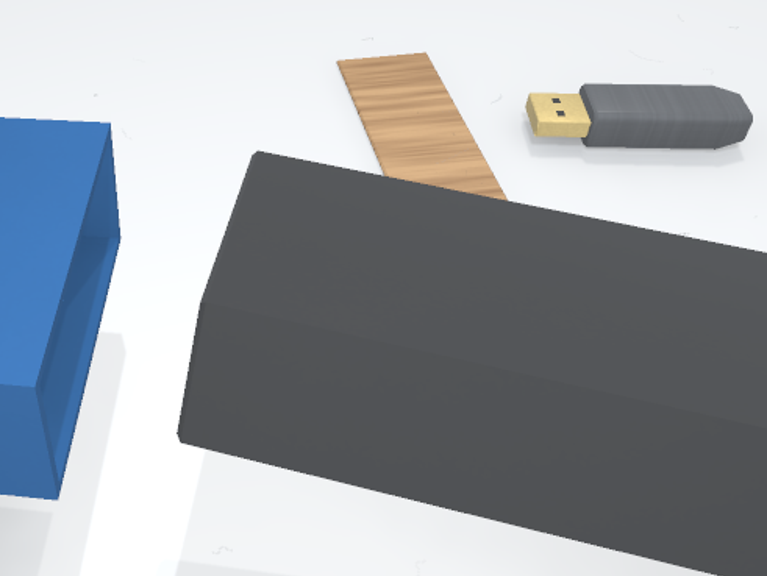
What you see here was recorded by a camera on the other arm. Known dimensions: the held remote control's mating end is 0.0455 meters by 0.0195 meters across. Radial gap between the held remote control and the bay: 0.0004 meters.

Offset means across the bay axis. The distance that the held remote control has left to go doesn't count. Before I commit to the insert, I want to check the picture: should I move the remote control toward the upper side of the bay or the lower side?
Move it toward the lower side in the picture.
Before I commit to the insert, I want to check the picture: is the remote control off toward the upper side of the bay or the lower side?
It's off toward the upper side in the picture.
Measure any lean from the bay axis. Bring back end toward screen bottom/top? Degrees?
Toward screen top, 8°
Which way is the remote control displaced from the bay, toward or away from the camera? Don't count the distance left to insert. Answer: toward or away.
toward
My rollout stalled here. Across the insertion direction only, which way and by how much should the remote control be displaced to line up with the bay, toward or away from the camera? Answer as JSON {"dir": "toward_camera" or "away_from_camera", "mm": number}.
{"dir": "away_from_camera", "mm": 3}
